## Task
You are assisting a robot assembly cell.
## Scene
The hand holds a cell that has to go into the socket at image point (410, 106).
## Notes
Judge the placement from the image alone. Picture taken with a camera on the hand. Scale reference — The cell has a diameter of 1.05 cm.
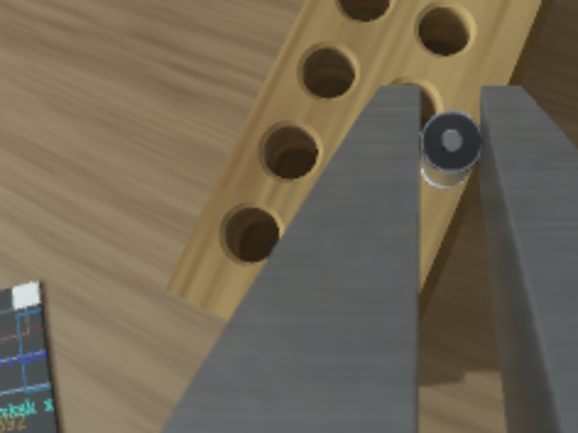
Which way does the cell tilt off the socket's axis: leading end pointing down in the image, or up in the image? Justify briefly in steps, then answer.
Leading end at (445, 164)
30 mm back along its center line: (449, 150)
If it were straight, that would be at (461, 132)
The difference has a component of 17.5 px down in the image
At about 5.43 px/mm, that's 17.5 / 5.43 = 3.2 mm
Its rear end leans asin(3.2 / 30) = 6° that way, so its leading end points up in the image
So: up
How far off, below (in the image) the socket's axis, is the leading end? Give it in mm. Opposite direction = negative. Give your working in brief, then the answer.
Leading end at (445, 164), socket at (410, 106)
Gap along the axis ≈ 10.7 mm
Pushed straight in, it lands at (440, 174)
Its miss has a component of 66.8 px down in the image
Scale that way ≈ 4.3 px/mm
Offset = 66.8 / 4.3 = 15.5 mm
So: 15.5
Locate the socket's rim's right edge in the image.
(437, 107)
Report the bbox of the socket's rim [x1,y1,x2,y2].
[383, 80, 437, 133]
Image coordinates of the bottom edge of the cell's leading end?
(445, 188)
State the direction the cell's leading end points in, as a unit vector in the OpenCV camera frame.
[0.00, 0.17, 0.99]
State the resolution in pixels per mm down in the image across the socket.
4.2
